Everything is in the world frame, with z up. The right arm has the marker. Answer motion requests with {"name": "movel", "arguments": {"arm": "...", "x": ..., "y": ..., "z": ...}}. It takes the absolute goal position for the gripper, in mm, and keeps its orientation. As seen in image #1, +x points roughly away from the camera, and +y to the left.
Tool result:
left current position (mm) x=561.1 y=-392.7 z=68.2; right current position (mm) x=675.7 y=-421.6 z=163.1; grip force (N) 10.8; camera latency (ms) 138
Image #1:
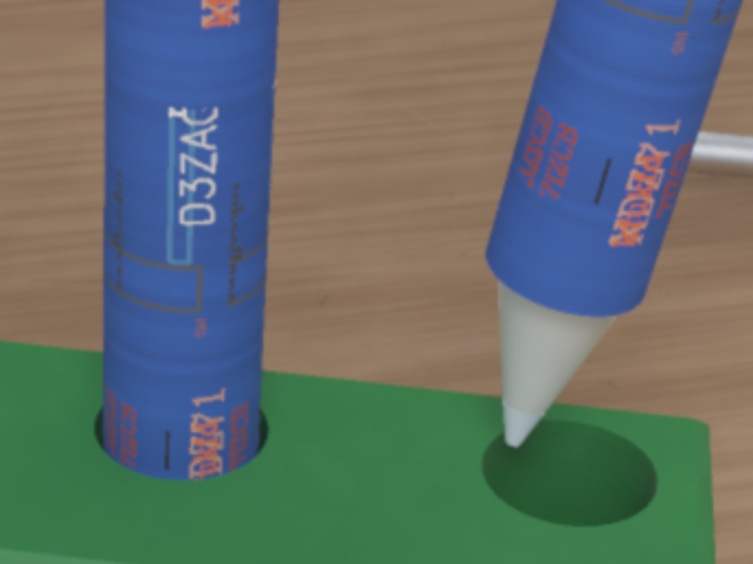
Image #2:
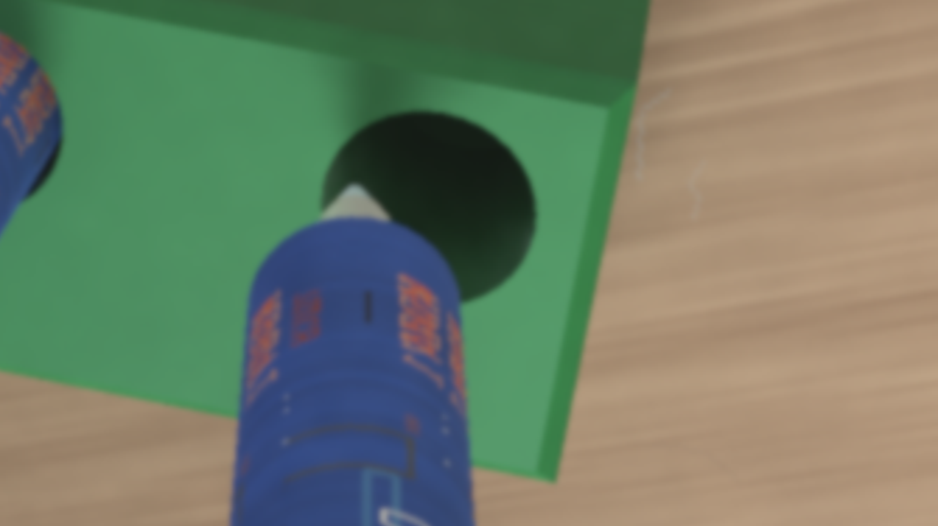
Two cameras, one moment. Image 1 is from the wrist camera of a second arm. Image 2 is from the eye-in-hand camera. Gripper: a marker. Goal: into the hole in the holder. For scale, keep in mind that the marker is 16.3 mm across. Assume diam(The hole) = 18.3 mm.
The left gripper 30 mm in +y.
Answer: {"name": "movel", "arguments": {"arm": "left", "x": 561.1, "y": -362.7, "z": 68.2}}
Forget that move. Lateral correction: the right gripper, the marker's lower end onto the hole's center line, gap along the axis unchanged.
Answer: {"name": "movel", "arguments": {"arm": "right", "x": 674.3, "y": -427.7, "z": 163.1}}
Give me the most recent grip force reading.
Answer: 10.8 N
